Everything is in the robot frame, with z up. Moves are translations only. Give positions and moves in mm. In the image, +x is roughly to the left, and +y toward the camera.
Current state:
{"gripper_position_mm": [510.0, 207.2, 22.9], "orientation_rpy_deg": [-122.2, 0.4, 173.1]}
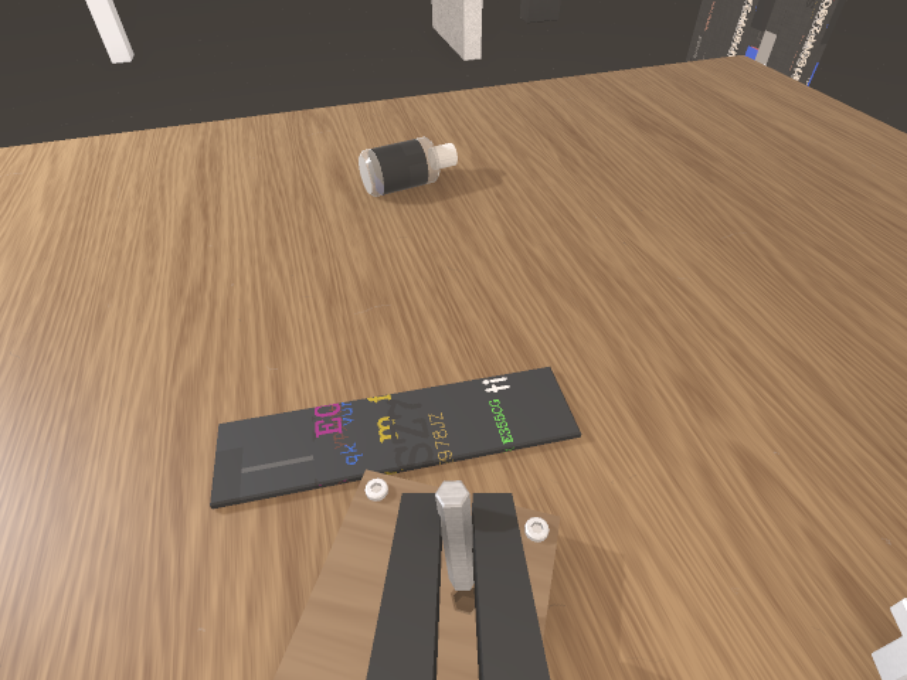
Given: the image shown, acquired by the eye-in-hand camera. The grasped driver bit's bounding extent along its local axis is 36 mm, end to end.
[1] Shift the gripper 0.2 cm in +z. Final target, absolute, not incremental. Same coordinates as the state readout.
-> [510.0, 207.2, 24.9]
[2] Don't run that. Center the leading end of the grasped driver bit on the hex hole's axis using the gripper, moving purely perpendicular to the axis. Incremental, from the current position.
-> [-0.9, 0.3, 0.0]
